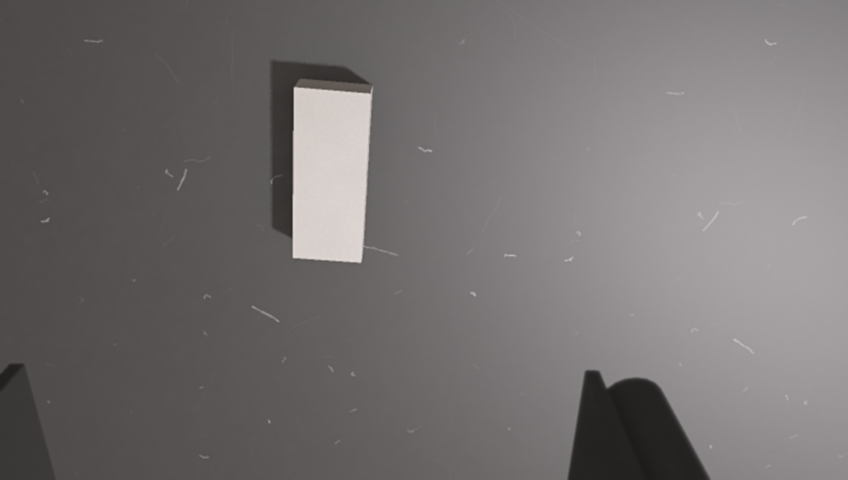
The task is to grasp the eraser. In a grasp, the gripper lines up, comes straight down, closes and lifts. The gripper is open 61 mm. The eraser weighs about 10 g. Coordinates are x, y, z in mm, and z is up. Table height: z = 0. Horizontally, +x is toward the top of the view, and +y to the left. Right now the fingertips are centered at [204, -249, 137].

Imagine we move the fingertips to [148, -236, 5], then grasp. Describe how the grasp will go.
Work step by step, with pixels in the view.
Open fingertips: [245, 294] and [430, 297]
Their height above the table: 5 mm
Way in: clear.
Between the pads: nothing. They close 5 mm to the side of it.
Answer: The fingers miss it, and close on air.

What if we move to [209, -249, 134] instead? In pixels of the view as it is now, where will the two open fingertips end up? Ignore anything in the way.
[51, 390] and [569, 396]

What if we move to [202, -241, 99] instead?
[111, 293] and [475, 299]

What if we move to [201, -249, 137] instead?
[61, 463] and [575, 466]

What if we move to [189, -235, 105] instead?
[79, 378] and [442, 382]

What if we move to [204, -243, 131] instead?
[20, 406] and [514, 410]

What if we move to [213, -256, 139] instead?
[85, 389] and [645, 395]
